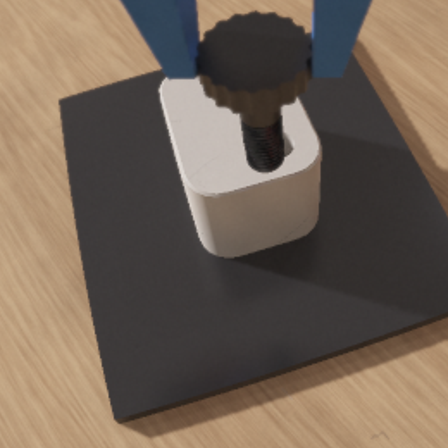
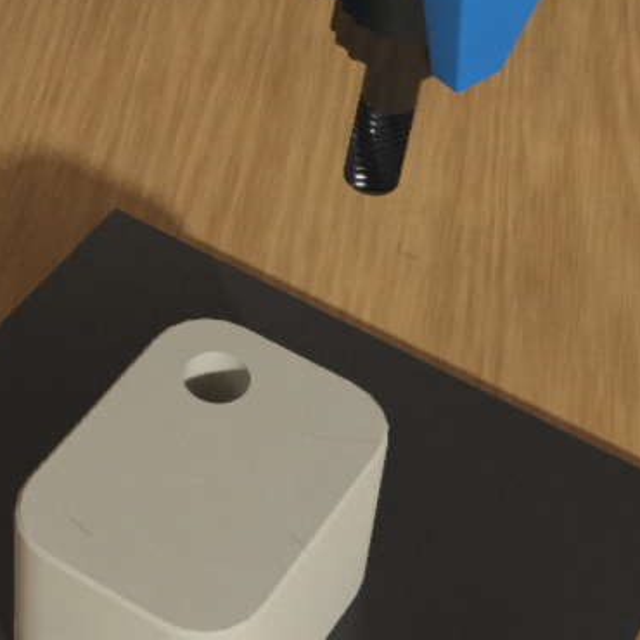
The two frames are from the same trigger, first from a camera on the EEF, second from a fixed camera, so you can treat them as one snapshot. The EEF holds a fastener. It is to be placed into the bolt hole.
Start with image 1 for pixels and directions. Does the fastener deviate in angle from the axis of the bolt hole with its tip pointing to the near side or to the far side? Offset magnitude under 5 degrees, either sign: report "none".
none
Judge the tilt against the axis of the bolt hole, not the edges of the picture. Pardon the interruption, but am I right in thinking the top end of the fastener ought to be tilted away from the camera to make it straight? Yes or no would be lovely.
Yes
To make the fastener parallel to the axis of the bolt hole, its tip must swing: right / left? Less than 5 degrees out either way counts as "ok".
ok
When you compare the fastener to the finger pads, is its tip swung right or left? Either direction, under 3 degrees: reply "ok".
ok
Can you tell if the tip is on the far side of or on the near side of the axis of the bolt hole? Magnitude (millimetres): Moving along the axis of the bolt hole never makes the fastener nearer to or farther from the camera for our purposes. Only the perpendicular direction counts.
Near side, 25 mm
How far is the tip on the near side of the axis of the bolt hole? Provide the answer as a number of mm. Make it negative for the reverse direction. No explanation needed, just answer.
25
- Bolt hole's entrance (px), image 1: (276, 144)
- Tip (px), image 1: (265, 157)
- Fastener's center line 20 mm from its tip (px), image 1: (258, 92)
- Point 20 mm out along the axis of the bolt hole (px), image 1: (273, 90)
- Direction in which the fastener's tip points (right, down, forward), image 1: [0.02, 0.46, 0.89]
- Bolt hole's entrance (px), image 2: (216, 377)
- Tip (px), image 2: (370, 178)
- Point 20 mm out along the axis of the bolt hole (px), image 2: (226, 277)
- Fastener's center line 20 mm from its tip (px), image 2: (395, 66)
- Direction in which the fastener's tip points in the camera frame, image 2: [-0.09, 0.79, 0.61]
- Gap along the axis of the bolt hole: 26 mm
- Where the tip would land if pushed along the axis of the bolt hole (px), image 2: (351, 306)
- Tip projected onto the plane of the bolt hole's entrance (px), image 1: (271, 225)
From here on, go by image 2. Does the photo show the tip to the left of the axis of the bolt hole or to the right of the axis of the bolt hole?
Right
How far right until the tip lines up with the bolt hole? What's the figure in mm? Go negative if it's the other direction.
-18
